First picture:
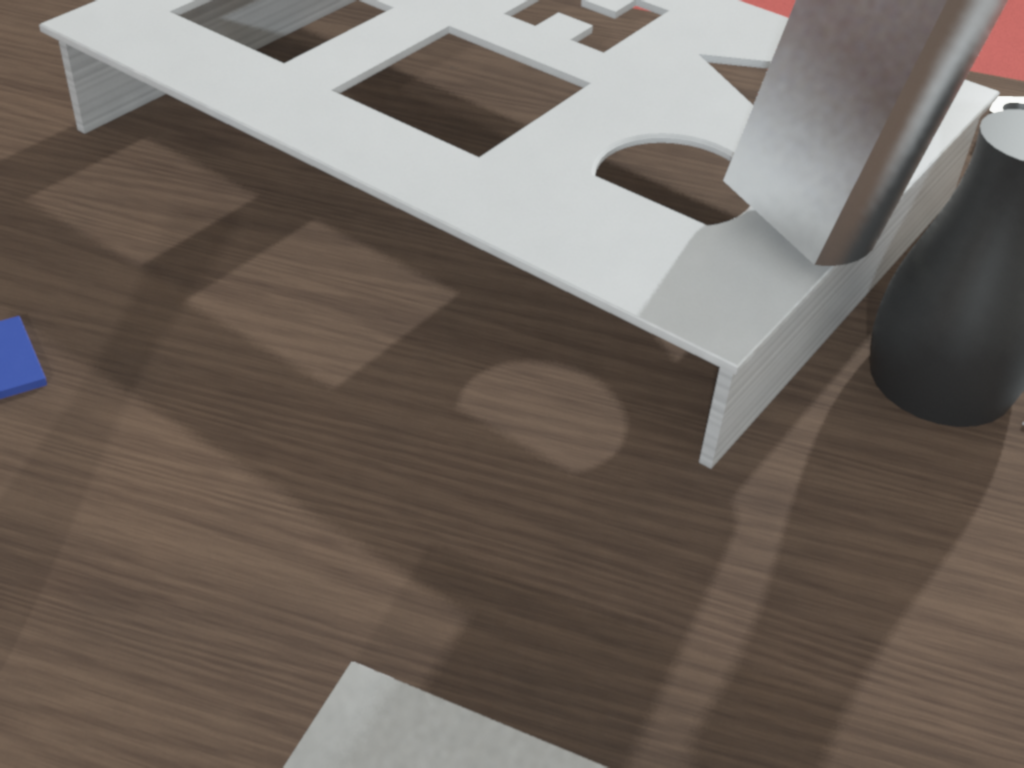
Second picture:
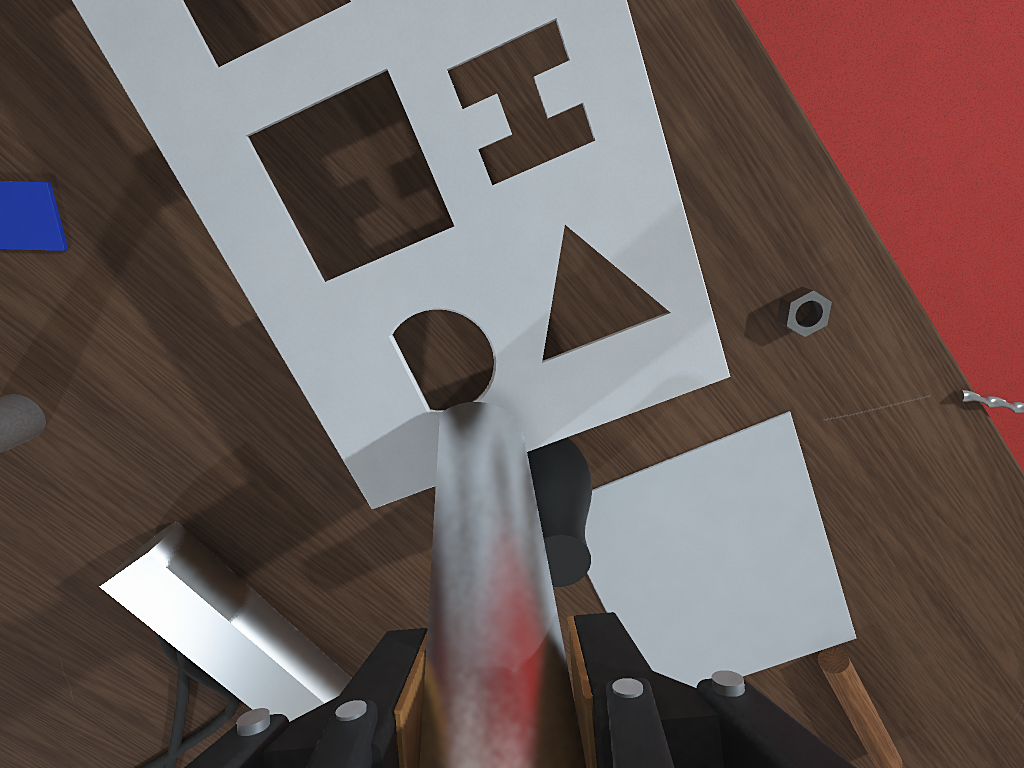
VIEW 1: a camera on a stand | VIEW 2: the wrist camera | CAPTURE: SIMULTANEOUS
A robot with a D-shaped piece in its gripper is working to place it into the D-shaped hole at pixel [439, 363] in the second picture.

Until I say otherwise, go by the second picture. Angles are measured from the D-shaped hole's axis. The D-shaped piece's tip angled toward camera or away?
toward
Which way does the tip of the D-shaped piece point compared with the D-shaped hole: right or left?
Left
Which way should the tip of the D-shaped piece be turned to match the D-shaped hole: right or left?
Right
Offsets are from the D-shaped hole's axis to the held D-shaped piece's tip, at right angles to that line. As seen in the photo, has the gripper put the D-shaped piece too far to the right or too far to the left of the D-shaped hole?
It has put it too far to the right.
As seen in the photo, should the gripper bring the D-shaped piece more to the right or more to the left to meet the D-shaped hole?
It should bring it more to the left.
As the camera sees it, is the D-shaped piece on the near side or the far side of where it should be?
the far side
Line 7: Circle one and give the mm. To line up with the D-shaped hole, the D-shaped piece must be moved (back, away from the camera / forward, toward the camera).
Forward, toward the camera, 25.8 mm
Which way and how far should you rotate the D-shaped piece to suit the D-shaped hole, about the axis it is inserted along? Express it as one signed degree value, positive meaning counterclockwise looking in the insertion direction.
+17°
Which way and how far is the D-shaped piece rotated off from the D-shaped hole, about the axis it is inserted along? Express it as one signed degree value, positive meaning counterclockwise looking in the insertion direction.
-17°
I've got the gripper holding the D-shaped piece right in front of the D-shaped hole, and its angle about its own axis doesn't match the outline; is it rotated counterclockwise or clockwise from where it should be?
It's rotated 17° clockwise from where it should be.
